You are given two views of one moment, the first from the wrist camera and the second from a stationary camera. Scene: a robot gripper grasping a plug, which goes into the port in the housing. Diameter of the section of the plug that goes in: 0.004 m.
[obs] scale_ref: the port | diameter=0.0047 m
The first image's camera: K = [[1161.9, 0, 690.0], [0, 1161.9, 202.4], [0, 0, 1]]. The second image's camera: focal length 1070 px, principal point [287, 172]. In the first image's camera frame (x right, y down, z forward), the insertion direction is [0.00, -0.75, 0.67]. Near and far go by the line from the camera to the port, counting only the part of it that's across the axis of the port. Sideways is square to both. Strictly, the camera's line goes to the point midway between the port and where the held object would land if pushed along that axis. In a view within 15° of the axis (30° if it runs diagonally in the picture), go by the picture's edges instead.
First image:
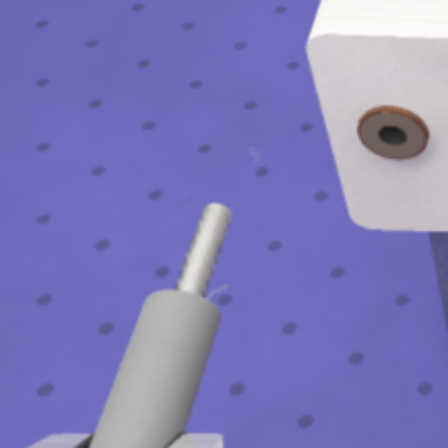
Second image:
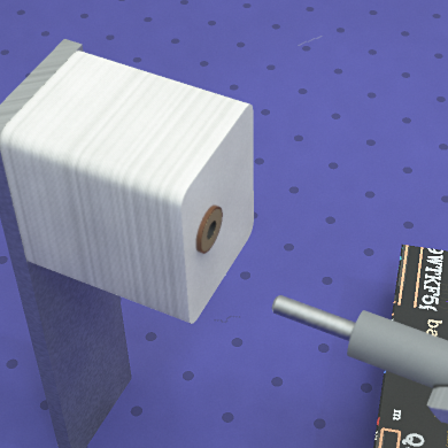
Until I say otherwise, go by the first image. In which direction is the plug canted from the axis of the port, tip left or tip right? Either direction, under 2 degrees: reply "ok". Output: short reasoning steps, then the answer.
Tip at [218, 209]
30 mm back along its center line: [156, 388]
If it were straight, that would be at [154, 387]
The difference has a component of 1.5 px right
At about 8.51 px/mm, that's 1.5 / 8.51 = 0.2 mm
Its tail end leans asin(0.2 / 30) = 0° that way
Answer: ok

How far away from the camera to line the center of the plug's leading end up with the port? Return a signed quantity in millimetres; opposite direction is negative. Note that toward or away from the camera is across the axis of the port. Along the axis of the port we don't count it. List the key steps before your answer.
The first image: tip at [218, 209], port at [392, 135]
The second image: tip at [274, 303], port at [211, 230]
Let g be the gap along the axis, d the offset away from the first image's camera, and s the offset to the right in the first image
s ≈ -21.2 mm
In the first image it looks 16.2 mm out along the axis: 0.73 g + 0.68 d + 0.05 s = 16.2
In the second image it looks 9.8 mm across the axis (down is positive): 0.86 d - 0.5 s = 9.8
Solving: g = 24.5 mm, d = -0.9 mm
Answer: 0.9

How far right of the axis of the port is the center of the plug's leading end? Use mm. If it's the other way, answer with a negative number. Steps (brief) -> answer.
Tip at [218, 209], port at [392, 135]
Gap along the axis ≈ 24.7 mm
Pushed straight in, it lands at [261, 92]
Its miss has a component of 138.2 px left
Scale that way ≈ 6.53 px/mm
Offset = 138.2 / 6.53 = 21.2 mm
Answer: -21.2

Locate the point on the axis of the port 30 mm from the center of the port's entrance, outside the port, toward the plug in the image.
[357, 280]

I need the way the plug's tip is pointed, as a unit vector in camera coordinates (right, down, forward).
[0.00, -0.75, 0.66]

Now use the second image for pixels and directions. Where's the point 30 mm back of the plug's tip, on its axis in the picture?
[412, 354]

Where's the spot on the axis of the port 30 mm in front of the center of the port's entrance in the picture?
[332, 272]

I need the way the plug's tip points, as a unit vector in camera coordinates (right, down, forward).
[-0.91, -0.30, 0.27]

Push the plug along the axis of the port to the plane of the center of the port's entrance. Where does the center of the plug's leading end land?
[168, 264]
